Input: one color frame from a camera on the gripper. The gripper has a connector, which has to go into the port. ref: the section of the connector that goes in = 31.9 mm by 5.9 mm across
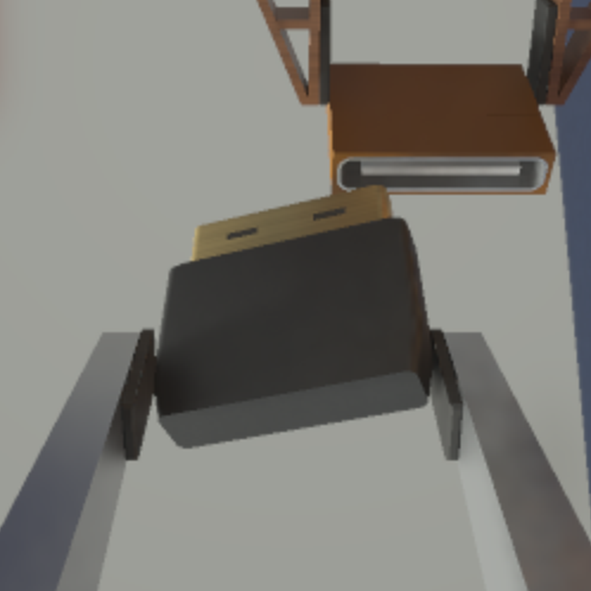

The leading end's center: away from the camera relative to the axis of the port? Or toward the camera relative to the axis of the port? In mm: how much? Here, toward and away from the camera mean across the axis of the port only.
away, 1.3 mm
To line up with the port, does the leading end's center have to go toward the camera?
yes
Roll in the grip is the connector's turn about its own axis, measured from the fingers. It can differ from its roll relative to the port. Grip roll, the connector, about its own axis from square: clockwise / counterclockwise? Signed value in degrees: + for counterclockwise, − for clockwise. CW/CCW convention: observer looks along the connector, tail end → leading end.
18.3
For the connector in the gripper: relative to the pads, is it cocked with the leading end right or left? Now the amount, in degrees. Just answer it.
0.0°
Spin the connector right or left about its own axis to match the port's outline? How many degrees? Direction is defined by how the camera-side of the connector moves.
right, 18.3°
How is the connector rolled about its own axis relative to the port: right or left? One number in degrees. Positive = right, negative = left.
-18.3
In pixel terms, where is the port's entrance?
(441,174)
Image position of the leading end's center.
(291,216)
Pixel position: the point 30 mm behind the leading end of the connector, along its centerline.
(291,392)
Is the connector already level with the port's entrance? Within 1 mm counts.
no
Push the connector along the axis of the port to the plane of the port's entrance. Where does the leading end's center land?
(291,193)
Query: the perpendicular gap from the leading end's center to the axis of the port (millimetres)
24.5 mm
